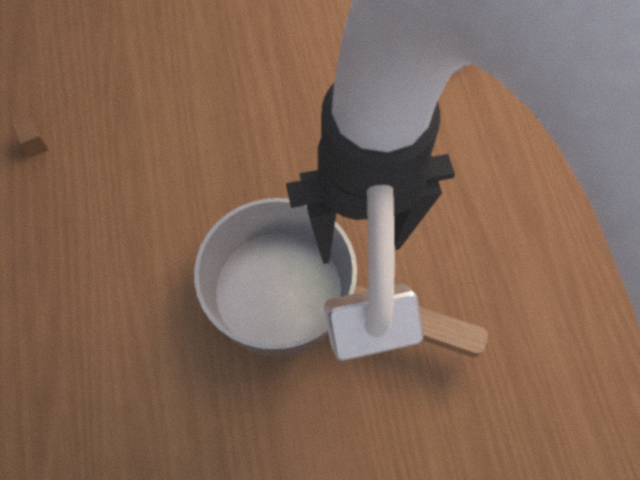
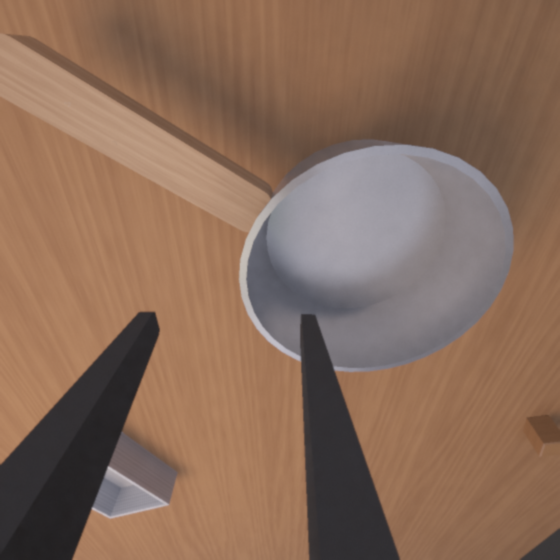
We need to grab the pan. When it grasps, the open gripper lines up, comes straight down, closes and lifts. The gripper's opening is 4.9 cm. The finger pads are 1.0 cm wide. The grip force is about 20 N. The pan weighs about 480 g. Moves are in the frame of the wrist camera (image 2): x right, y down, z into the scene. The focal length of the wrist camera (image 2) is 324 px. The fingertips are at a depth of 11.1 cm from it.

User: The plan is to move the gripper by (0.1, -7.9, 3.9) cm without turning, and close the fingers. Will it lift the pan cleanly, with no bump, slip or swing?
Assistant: No.

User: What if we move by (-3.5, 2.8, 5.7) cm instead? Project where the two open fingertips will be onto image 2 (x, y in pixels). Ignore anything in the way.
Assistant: (131, 360) and (225, 361)

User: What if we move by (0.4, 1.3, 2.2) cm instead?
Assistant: (187, 345) and (306, 347)
